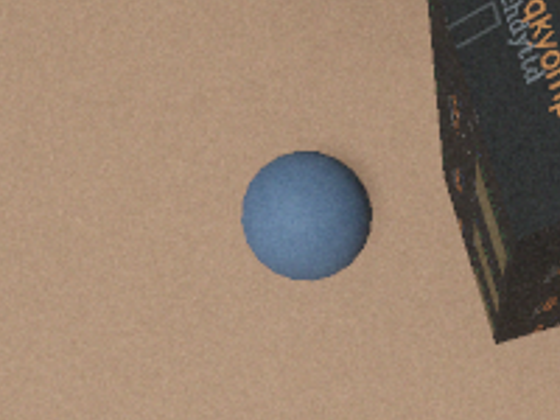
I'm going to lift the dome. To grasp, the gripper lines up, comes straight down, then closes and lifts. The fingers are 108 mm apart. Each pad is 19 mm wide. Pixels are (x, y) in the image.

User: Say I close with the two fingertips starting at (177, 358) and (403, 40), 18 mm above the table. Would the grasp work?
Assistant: No
